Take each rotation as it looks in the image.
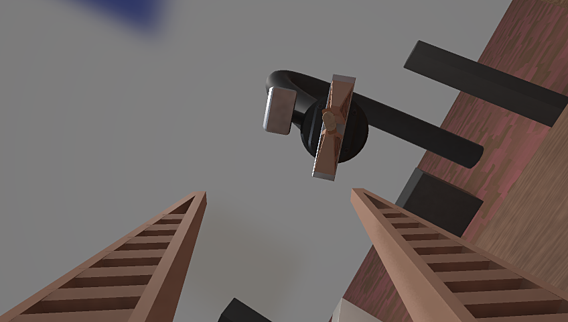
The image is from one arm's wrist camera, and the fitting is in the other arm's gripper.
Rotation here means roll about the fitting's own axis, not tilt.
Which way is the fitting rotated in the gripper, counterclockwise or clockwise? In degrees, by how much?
27 degrees counterclockwise
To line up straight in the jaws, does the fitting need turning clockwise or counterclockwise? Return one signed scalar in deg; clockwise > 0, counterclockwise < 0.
27
